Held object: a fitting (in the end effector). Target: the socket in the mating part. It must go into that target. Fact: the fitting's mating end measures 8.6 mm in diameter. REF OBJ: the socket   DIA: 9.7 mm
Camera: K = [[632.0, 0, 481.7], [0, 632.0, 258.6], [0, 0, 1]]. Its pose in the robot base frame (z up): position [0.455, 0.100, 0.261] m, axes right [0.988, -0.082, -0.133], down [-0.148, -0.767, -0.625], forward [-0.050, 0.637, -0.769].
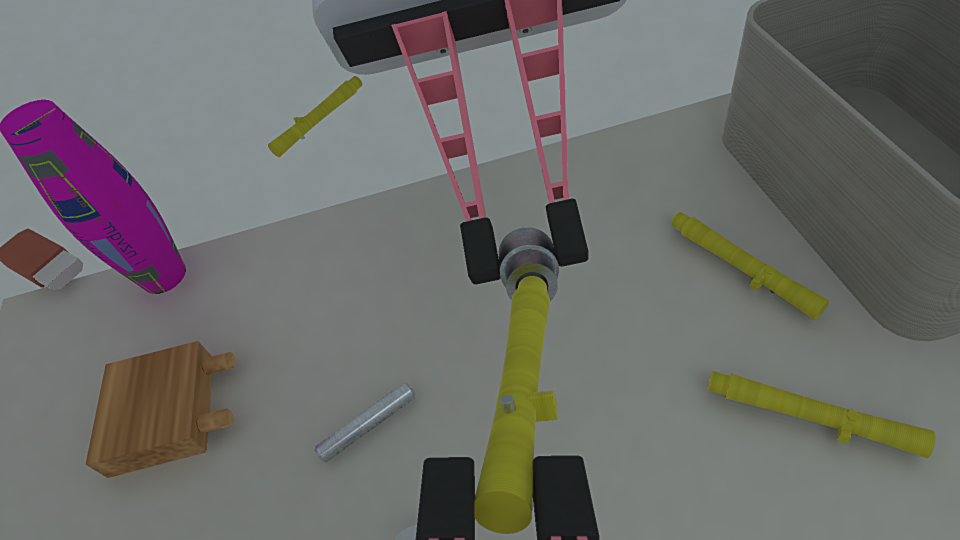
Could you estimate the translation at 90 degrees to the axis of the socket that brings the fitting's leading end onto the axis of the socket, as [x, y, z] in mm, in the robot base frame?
[-0.1, 0.0, 0.1]
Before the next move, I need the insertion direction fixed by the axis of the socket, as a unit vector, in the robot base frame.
[0.01, 0.91, -0.41]
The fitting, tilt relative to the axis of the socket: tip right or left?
Right
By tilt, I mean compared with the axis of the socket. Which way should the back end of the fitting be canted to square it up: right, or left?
It should be canted right.
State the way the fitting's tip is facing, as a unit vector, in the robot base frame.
[0.16, 0.90, -0.41]
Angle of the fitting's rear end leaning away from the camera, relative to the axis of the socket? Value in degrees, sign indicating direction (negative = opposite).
0
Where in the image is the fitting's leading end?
(532, 288)
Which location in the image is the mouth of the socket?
(531, 286)
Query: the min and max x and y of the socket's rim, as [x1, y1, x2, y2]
[515, 272, 548, 300]
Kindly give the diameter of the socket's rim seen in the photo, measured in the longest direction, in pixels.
33 px
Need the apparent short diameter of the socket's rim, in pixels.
28 px
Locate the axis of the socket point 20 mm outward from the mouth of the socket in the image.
(537, 322)
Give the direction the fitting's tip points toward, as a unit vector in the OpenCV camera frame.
[0.14, -0.46, 0.88]
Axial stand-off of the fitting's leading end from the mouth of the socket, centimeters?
0.1 cm
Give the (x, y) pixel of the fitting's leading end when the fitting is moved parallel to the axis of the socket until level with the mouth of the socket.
(532, 286)
